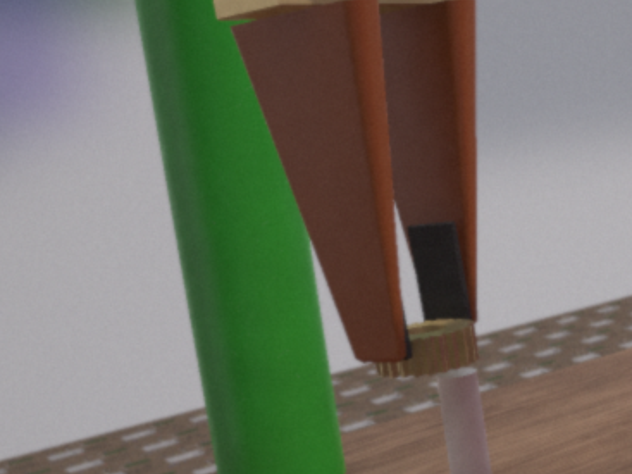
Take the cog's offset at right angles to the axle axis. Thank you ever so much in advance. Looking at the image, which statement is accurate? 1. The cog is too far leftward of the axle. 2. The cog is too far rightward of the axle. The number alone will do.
1
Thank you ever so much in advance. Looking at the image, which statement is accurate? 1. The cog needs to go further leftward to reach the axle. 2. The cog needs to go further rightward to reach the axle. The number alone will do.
2
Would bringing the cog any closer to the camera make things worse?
Yes
